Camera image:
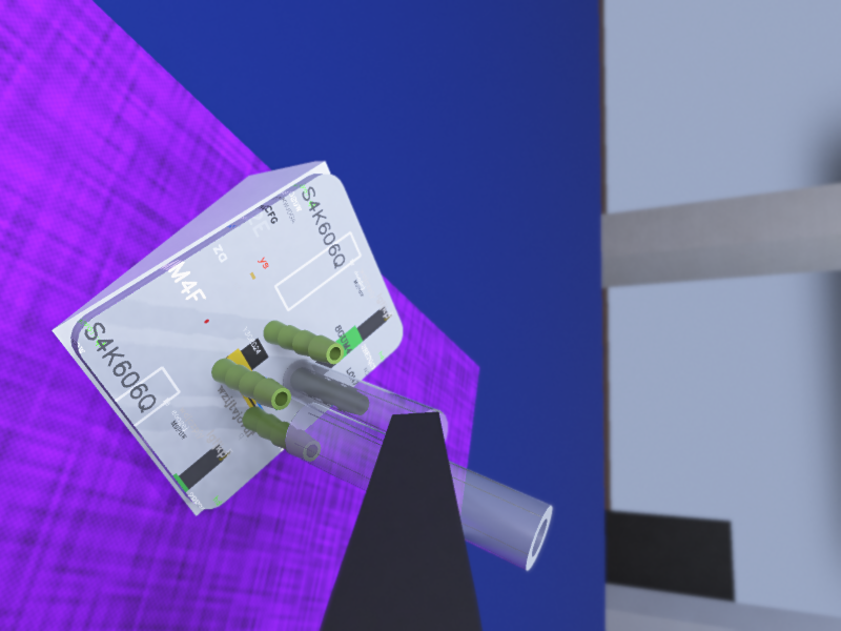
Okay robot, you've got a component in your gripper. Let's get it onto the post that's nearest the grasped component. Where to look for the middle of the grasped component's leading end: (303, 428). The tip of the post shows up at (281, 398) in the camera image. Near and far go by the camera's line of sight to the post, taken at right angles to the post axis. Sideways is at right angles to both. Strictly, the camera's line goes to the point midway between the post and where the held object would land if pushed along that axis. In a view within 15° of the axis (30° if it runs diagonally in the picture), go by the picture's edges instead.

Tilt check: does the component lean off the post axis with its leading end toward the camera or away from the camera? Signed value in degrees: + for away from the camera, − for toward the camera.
-20
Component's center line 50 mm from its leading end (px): (514, 526)
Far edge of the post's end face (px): (289, 403)
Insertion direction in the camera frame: [-0.69, -0.16, 0.71]
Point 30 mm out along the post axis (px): (360, 437)
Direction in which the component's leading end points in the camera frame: [-0.86, -0.28, 0.42]
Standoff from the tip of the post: 13.0 mm
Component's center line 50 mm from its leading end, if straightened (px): (474, 518)
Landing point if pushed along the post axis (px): (272, 412)
